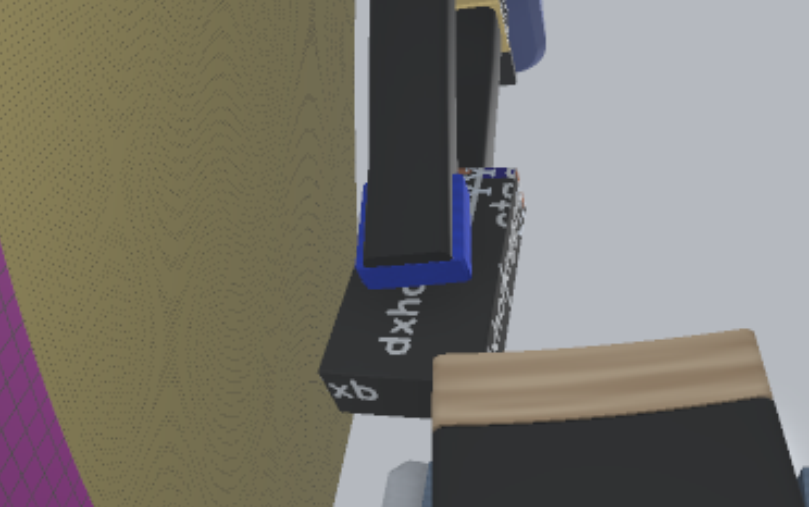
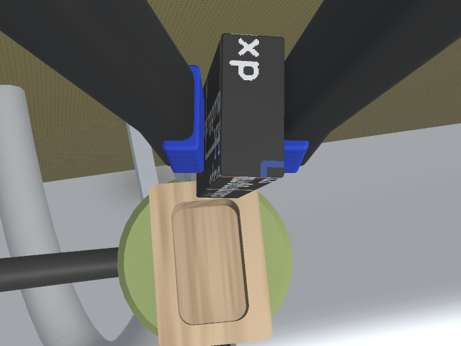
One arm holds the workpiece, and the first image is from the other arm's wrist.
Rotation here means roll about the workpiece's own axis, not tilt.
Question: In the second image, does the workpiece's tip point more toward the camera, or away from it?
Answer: away
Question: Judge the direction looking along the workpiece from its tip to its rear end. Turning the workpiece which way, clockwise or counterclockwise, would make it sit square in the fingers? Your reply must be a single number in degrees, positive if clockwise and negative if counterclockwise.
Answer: 0.6
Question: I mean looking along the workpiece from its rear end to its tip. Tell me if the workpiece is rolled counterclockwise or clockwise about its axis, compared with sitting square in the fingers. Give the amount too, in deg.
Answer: 0.6° clockwise
